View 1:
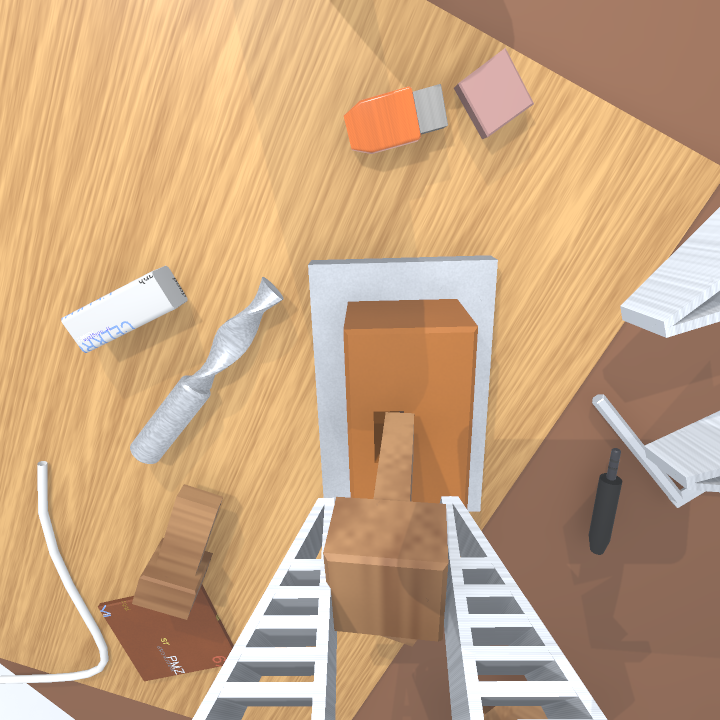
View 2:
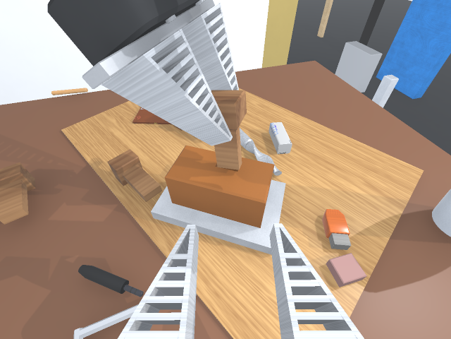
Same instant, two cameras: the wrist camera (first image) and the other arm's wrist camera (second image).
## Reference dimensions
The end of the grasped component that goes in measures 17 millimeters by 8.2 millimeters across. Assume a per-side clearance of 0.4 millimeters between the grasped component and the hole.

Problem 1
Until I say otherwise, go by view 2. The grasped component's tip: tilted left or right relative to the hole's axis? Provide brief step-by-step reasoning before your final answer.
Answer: Tip at [229, 165]
50 mm back along its center line: [222, 102]
If it were straight, that would be at [230, 108]
The difference has a component of 7.8 px left
At about 1.62 px/mm, that's 7.8 / 1.62 = 4.8 mm
Its tail end leans asin(4.8 / 50) = 6° that way, so its tip points right
Answer: right
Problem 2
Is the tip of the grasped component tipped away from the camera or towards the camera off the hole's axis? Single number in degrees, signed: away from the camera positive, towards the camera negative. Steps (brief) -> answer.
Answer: Tip at [229, 165]
50 mm back along its center line: [222, 102]
If it were straight, that would be at [230, 108]
The difference has a component of 6.6 px away from the camera
At about 0.88 px/mm, that's 6.6 / 0.88 = 7.5 mm
Its tail end leans asin(7.5 / 50) = 9° that way, so its tip points towards the camera
Answer: -9
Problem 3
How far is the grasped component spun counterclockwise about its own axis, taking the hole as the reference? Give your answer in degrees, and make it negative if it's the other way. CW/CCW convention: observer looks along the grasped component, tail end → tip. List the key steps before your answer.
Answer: Across its tip, its midline runs from [219, 163] to [240, 166]
Matched to the hole, that would run from [219, 163] to [240, 166]
So it's rolled about 0°
Answer: 0
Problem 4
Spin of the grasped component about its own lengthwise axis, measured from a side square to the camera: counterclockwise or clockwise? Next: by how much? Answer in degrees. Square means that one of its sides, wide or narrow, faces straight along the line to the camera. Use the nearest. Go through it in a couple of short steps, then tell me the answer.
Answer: Across its tip, its midline runs from [219, 163] to [240, 166]
Square to the camera, that would run from [218, 166] to [240, 164]
So it's rolled about 21° clockwise
Answer: clockwise, 21°
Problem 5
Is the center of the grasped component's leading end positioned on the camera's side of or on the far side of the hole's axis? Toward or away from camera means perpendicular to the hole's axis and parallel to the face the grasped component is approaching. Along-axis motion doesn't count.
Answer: camera's side
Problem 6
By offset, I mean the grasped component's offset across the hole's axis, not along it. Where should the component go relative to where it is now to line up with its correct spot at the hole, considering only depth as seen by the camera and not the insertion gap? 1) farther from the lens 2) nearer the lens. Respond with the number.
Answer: 1
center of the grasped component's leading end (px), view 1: [399, 436]
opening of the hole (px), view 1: [389, 437]
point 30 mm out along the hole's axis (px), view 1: [394, 498]
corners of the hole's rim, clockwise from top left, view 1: [373, 411], [404, 410], [403, 462], [374, 462]
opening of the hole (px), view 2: [228, 164]
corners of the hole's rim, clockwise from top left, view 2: [219, 158], [240, 163], [237, 171], [215, 166]
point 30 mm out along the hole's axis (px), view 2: [228, 134]
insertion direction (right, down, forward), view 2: [0.02, 0.71, 0.71]
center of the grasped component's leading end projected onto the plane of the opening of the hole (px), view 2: [229, 168]
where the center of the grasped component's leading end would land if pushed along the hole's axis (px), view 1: [399, 430]
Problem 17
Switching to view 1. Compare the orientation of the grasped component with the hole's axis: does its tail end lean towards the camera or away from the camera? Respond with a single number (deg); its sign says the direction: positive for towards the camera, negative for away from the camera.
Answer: -7
